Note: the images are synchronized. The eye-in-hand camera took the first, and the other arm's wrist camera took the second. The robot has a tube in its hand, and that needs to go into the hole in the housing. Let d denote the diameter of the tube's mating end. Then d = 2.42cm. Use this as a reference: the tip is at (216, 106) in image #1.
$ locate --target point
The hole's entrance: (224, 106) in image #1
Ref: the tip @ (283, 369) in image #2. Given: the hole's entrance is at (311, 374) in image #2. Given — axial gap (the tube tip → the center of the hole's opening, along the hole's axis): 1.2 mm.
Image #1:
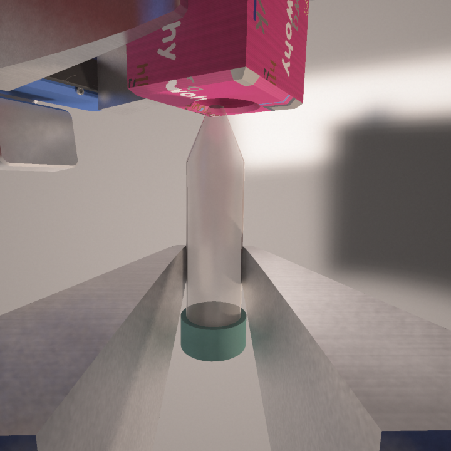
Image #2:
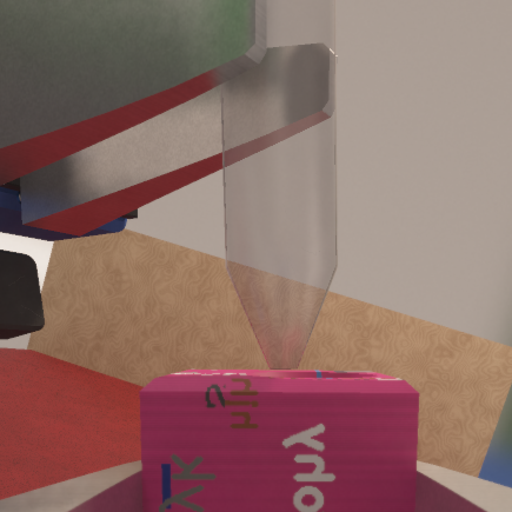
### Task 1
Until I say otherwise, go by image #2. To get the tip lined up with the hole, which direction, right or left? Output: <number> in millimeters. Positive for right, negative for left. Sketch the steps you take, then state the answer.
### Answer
Tip at (283, 369), hole at (311, 374)
Gap along the axis ≈ 1.2 mm
Pushed straight in, it lands at (283, 374)
Its miss has a component of 27.8 px left
Scale that way ≈ 4.51 px/mm
Offset = 27.8 / 4.51 = 6.2 mm
=> 6.2

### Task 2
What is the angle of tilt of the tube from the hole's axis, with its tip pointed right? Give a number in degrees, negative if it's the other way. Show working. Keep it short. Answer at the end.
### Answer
Tip at (283, 369)
50 mm back along its center line: (279, 131)
If it were straight, that would be at (284, 129)
The difference has a component of 5.6 px left
At about 4.76 px/mm, that's 5.6 / 4.76 = 1.2 mm
Its rear end leans asin(1.2 / 50) = 1° that way, so its tip points right
=> 1

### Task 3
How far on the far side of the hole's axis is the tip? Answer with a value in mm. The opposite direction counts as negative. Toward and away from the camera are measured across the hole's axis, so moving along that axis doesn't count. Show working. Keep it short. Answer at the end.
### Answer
Image #2: tip at (283, 369), hole at (311, 374)
Image #1: tip at (216, 106), hole at (224, 106)
Let g be the gap along the axis, d the offset away from image #2's camera, and s the offset to the right in image #2
s ≈ -6.2 mm
In image #2 it looks 1.1 mm out along the axis: 1.0 g + 0.05 d = 1.1
In image #1 it looks -3.5 mm across the axis (right is positive): 0.86 d + 0.5 s = -3.5
Solving: g = 1.1 mm, d = -0.5 mm
=> -0.5

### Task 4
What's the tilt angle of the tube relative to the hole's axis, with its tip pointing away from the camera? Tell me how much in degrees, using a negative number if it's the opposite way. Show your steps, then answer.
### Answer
If it were straight, the tube would be seen about 88° from end-on
It's seen about 89° from end-on
Its rear end leans 89 - 88 = 1° away from the camera, so its tip points toward the camera
=> -1
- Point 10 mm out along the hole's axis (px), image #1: (224, 131)
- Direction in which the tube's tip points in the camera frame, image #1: [0.02, -0.99, -0.14]
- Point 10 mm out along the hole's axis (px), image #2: (311, 329)
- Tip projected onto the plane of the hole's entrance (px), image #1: (216, 103)
